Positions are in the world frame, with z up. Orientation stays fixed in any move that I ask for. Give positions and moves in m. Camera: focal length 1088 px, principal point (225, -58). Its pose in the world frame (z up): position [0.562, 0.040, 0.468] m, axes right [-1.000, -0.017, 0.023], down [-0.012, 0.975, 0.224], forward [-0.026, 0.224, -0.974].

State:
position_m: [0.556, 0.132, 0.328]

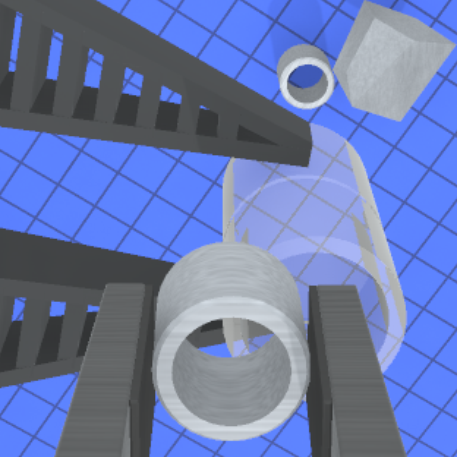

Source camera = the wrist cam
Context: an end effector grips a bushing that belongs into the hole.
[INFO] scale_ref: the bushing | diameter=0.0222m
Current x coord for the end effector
0.556
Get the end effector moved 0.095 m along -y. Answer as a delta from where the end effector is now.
[0.000, -0.095, 0.000]
